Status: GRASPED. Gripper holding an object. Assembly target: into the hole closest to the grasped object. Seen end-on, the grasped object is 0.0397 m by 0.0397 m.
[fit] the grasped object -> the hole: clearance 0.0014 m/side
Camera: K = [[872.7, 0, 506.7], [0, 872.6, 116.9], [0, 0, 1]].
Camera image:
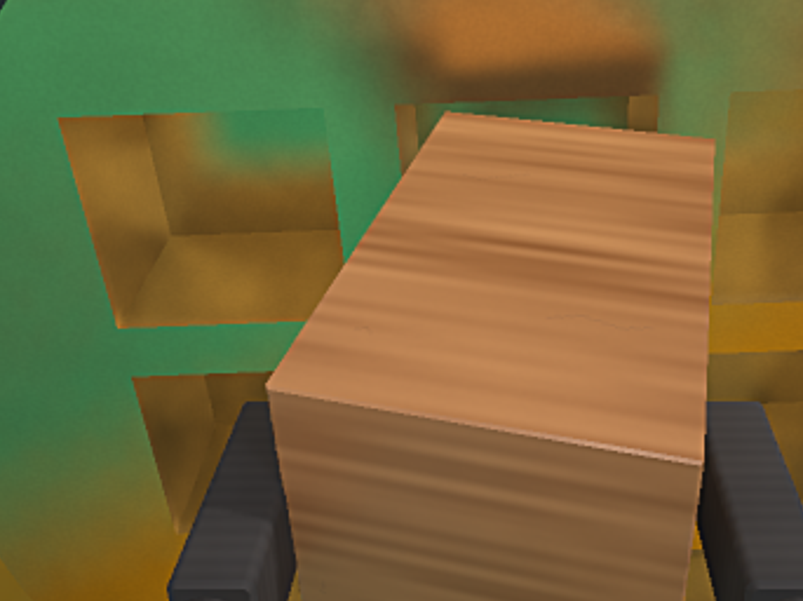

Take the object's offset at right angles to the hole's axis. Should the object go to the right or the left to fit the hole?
It should go to the left.
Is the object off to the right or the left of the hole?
It's off to the right.
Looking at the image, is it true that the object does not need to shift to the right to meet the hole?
Yes
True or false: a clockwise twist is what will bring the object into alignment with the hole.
False
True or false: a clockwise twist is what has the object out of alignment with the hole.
True
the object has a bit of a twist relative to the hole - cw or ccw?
cw
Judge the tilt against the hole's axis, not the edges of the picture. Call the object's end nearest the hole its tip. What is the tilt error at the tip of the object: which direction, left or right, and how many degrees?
Right, 14°
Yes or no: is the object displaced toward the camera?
Yes
